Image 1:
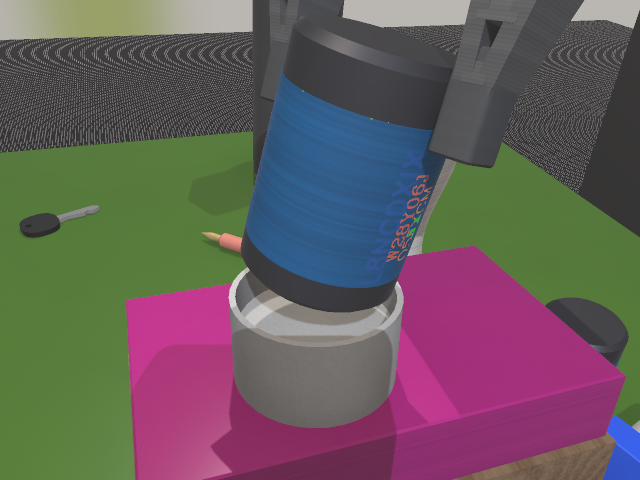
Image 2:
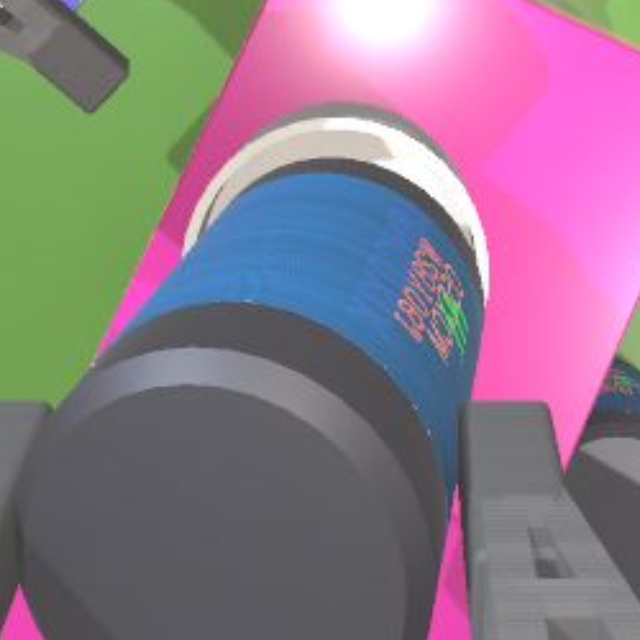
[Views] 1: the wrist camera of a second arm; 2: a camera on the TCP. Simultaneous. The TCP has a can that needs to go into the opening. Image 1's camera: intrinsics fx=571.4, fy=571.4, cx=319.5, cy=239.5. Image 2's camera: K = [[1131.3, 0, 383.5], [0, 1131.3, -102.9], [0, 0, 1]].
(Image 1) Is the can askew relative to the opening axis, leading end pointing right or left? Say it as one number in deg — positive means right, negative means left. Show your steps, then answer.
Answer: Leading end at [316, 268]
50 mm back along its center line: [385, 49]
If it were straight, that would be at [320, 39]
The difference has a component of 65.5 px right
At about 5.35 px/mm, that's 65.5 / 5.35 = 12.2 mm
Its tail end leans asin(12.2 / 50) = 14° that way, so its leading end points left
So: -14
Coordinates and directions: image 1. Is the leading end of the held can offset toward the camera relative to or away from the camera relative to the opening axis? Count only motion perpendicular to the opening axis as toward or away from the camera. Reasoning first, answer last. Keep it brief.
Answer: Image 1: leading end at [316, 268], opening at [316, 291]
Image 2: leading end at [342, 292], opening at [334, 273]
Let g be the gap along the axis, d the offset away from image 1's camera, and s the offset to the right in image 1
s ≈ -0.1 mm
In image 1 it looks 5.1 mm out along the axis: 0.83 g + 0.55 d = 5.1
In image 2 it looks 1.3 mm across the axis (right is positive): 0.83 d - 0.55 s = 1.3
Solving: g = 5.2 mm, d = 1.5 mm
So: away
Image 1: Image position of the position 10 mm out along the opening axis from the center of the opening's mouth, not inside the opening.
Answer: [317, 253]
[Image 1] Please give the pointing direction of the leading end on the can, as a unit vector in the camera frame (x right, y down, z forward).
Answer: [-0.26, 0.85, 0.46]
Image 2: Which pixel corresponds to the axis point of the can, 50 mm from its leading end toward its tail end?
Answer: [215, 561]
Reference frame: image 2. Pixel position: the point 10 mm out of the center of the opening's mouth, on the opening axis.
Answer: [331, 294]
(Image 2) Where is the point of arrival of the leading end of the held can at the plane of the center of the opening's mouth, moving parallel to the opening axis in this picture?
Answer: [343, 281]
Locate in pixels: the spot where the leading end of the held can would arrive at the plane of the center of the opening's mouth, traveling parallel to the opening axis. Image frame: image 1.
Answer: [316, 287]
